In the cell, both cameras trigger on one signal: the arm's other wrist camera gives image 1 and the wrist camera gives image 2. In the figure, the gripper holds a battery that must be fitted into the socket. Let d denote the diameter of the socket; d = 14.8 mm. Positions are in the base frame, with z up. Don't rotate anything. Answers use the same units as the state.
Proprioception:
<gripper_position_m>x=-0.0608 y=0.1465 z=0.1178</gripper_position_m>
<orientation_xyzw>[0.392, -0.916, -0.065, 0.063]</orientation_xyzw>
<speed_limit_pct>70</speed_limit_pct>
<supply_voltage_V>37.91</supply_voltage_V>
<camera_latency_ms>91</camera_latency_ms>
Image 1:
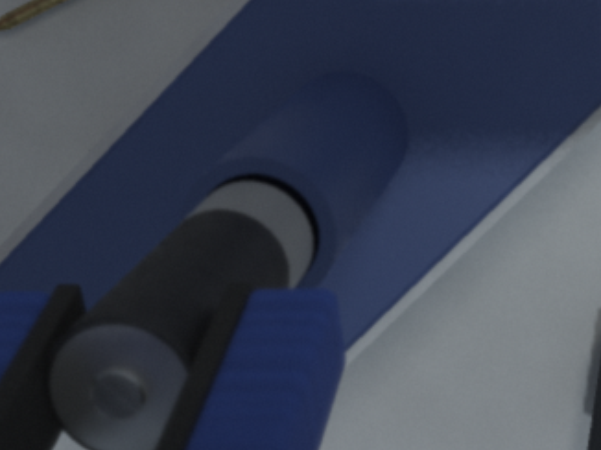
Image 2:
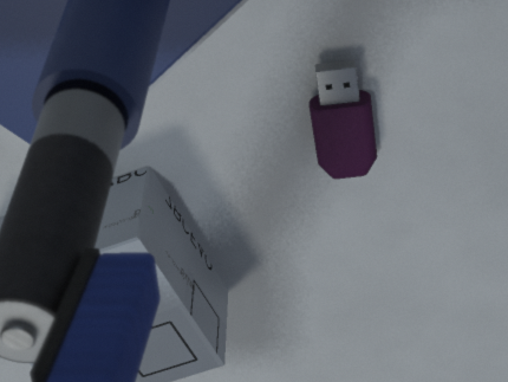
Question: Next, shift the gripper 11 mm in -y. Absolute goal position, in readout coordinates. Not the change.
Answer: x=-0.0608 y=0.1355 z=0.1178
